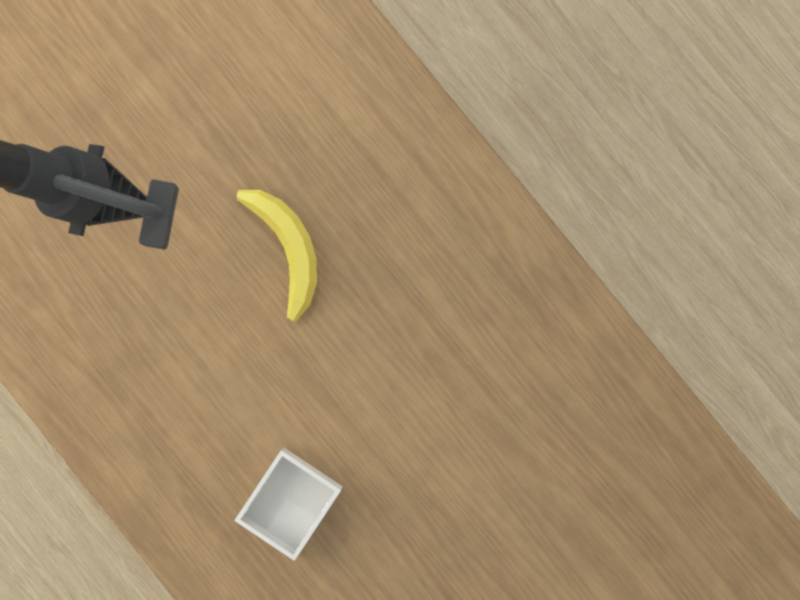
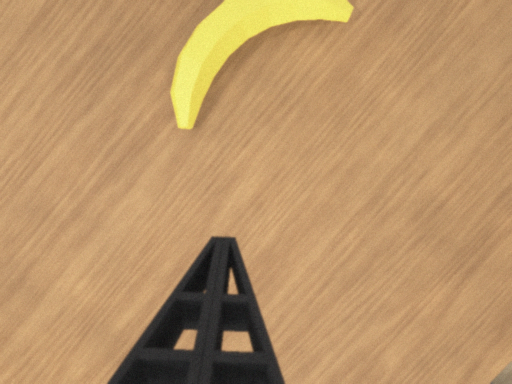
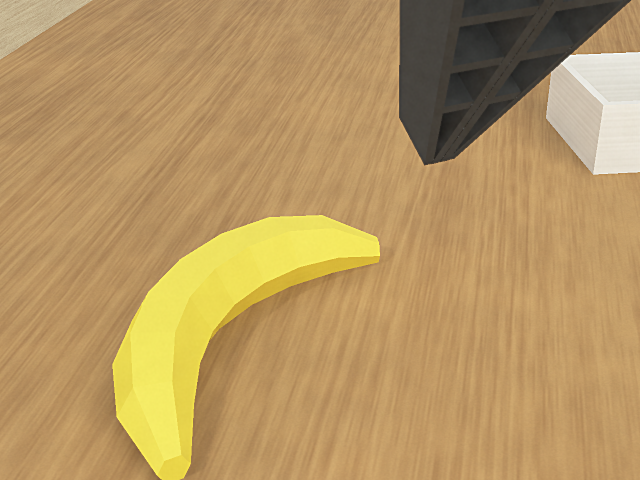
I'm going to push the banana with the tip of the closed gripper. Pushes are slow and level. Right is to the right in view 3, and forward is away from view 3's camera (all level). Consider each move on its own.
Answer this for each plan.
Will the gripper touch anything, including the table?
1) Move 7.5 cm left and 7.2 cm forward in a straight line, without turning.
No
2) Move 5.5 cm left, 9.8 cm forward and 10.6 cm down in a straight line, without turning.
No
